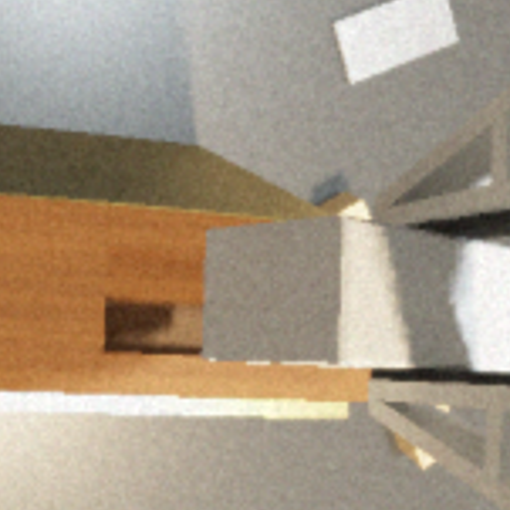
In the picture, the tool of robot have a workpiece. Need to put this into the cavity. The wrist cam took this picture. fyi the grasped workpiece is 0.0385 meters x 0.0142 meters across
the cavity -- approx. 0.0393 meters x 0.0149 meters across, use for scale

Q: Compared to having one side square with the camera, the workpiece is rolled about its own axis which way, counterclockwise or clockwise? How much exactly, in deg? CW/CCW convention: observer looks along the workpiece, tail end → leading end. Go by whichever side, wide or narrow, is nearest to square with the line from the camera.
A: clockwise, 5°
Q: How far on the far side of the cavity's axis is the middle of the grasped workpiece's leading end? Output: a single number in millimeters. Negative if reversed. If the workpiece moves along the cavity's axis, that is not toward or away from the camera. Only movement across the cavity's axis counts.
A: -2.5
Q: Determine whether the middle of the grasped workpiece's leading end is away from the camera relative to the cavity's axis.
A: no
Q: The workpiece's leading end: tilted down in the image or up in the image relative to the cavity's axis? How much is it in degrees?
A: up, 3°
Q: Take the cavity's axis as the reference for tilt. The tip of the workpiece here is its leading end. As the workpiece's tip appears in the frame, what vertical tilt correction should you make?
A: Tip tilted down
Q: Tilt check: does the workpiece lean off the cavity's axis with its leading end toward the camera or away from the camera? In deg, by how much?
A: toward, 17°
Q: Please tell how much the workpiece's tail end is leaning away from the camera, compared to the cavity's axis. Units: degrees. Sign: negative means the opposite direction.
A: 17
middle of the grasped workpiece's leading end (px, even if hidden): (322, 306)
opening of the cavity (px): (232, 306)
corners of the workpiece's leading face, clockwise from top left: (206, 234), (419, 266), (416, 366), (202, 355)
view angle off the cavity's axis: 25°
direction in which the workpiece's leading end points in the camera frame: [-0.58, -0.01, 0.82]
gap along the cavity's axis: 30.7 mm
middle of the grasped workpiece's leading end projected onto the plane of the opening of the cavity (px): (217, 316)
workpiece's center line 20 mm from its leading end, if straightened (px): (416, 297)
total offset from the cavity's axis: 2.8 mm
